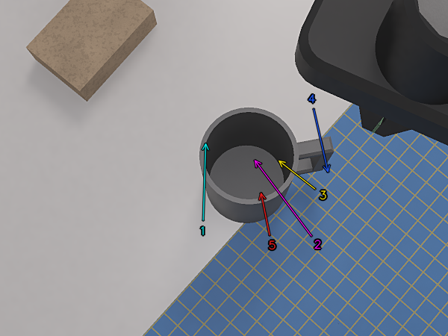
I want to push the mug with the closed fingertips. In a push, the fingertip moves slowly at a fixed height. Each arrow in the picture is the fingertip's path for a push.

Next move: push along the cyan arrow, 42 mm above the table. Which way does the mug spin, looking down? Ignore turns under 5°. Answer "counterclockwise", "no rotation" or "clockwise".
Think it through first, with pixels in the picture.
The push goes from (203, 220) to (205, 143).
In the picture, it goes mostly up.
The center of mass is at (255, 170).
The push's line passes left of the center of mass.
Pushing up, left of the center of mass, turns it clockwise.
Answer: clockwise
